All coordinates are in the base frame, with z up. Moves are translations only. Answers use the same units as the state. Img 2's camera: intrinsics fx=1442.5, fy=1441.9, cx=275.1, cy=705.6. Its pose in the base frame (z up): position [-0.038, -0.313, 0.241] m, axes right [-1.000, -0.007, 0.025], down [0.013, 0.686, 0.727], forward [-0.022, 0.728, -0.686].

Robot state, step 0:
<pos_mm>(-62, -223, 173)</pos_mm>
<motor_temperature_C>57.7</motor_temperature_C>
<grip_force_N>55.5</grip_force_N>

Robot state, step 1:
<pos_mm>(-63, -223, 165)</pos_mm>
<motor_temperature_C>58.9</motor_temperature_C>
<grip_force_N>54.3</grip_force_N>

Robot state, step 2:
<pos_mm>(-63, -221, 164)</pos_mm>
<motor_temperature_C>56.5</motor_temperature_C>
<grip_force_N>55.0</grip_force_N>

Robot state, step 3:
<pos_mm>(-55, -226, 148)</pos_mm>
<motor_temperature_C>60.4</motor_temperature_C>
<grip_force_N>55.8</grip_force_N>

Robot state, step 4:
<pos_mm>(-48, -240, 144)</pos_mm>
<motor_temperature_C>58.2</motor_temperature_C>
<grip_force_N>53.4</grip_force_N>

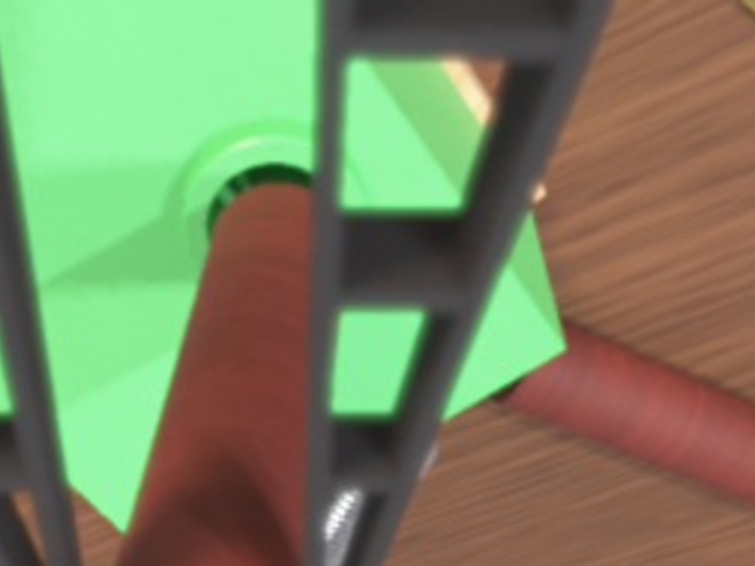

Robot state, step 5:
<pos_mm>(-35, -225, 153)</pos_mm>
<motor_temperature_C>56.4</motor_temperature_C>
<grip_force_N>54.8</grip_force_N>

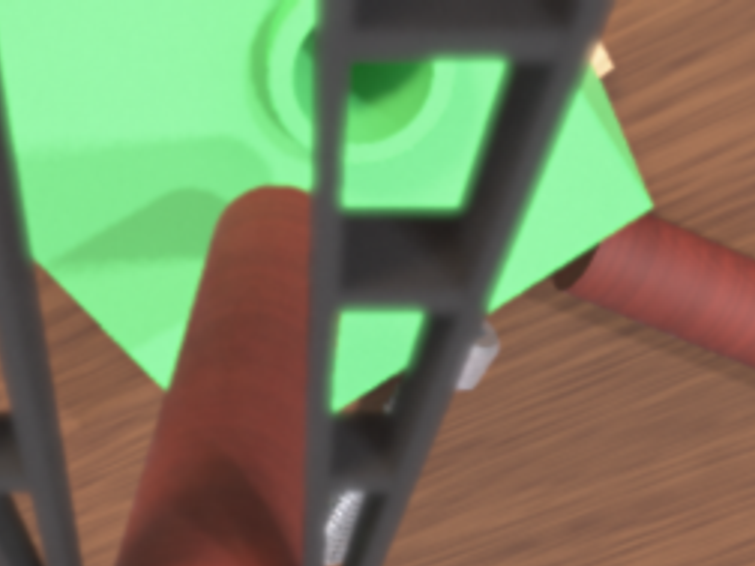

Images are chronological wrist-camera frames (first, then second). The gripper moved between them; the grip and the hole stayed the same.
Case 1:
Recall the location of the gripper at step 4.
(-48, -240, 144)
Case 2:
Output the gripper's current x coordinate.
-35
